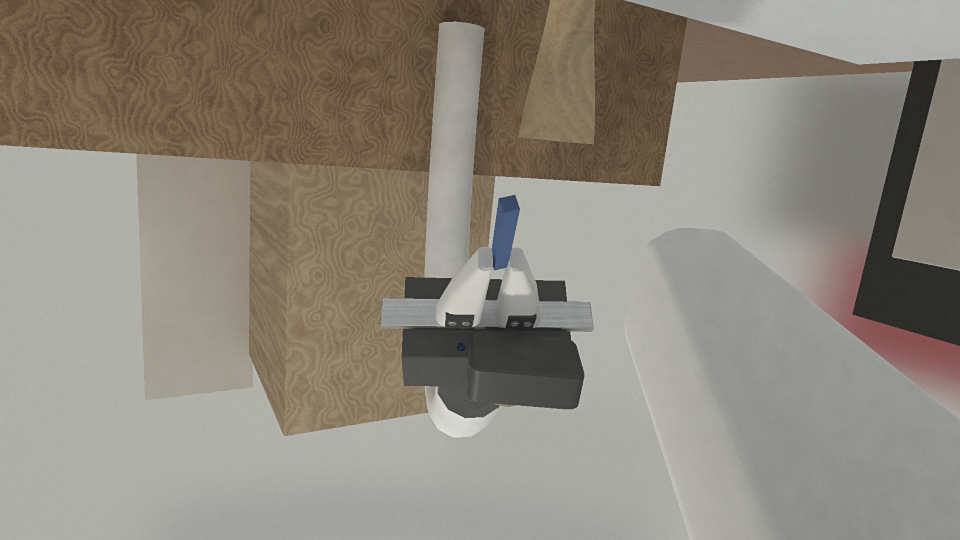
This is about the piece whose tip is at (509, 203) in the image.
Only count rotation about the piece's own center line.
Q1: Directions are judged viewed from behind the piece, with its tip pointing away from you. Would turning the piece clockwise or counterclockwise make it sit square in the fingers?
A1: counterclockwise

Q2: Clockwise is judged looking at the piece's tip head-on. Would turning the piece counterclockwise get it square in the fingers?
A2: no
